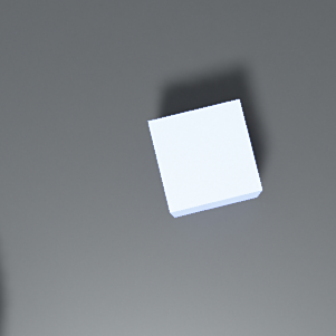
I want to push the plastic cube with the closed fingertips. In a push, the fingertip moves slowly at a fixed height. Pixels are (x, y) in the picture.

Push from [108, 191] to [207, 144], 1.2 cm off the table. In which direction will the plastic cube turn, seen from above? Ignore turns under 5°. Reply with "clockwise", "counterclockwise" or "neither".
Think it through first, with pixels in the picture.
In the picture, it goes mostly right.
The center of mass is at [205, 161].
The push's line passes above the center of mass.
Pushing right, above the center of mass, turns it clockwise.
Answer: clockwise
